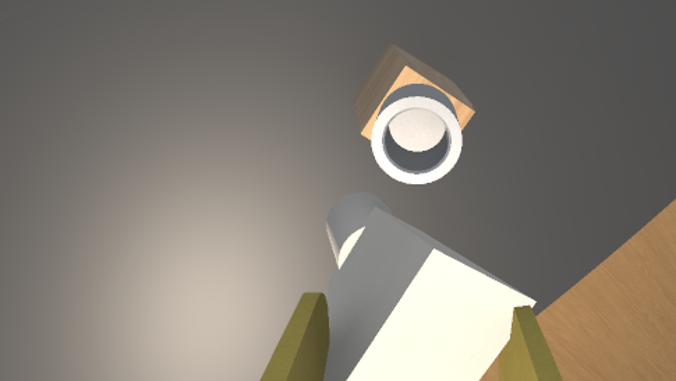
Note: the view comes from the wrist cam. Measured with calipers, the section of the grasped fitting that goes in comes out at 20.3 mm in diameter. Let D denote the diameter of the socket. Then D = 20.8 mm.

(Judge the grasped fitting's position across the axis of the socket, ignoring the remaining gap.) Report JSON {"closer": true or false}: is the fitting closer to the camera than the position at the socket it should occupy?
{"closer": false}
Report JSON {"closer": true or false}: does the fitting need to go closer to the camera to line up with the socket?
{"closer": true}
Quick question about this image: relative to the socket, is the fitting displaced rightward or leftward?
It's displaced leftward.
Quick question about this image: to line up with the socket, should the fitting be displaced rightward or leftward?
It should be displaced rightward.
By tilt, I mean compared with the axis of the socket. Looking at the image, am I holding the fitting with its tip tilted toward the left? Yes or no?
Yes
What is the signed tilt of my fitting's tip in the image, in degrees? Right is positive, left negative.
-15°
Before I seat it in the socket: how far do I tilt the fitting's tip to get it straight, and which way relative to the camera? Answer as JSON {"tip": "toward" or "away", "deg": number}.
{"tip": "toward", "deg": 4}
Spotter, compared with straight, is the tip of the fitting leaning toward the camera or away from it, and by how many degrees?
Away from the camera, 4°
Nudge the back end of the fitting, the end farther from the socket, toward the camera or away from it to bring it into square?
Away from it
